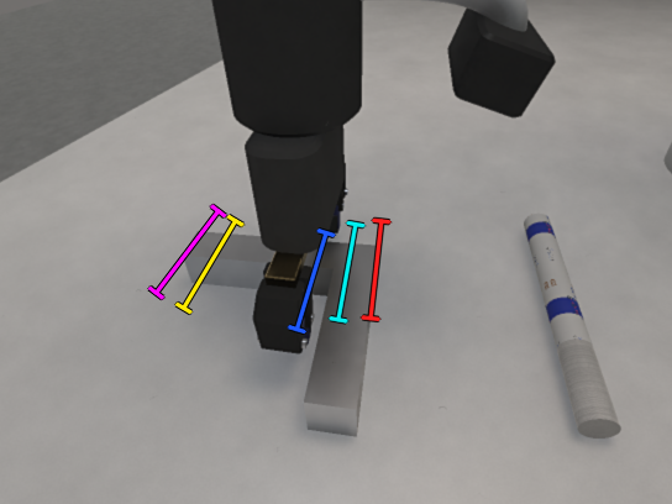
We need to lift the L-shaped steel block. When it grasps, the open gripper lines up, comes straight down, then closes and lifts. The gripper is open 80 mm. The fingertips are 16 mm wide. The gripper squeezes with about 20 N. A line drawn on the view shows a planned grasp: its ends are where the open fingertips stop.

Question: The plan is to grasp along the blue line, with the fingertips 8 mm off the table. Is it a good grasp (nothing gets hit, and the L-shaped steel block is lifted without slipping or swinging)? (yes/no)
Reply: yes
